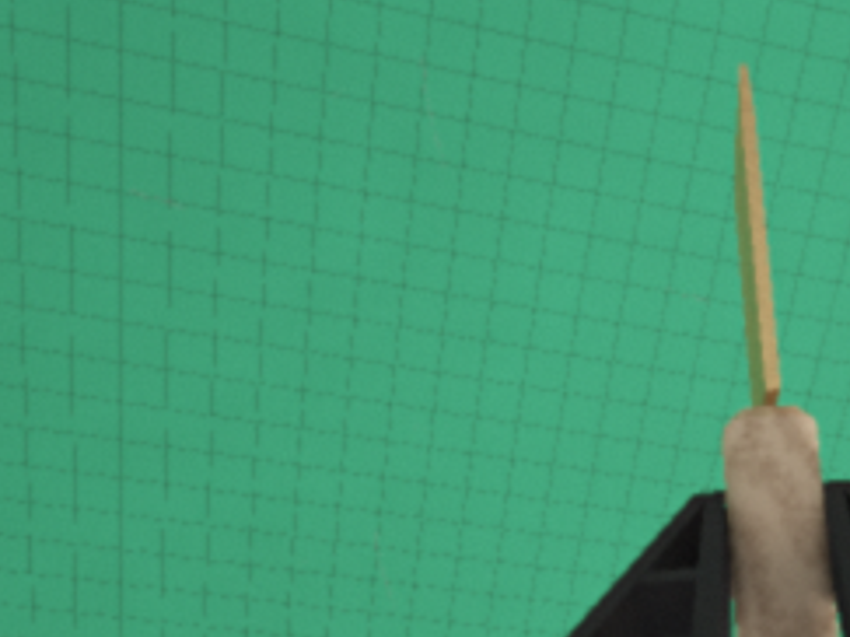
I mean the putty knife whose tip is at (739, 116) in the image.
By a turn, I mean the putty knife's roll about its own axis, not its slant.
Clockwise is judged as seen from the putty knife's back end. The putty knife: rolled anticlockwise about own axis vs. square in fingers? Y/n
no
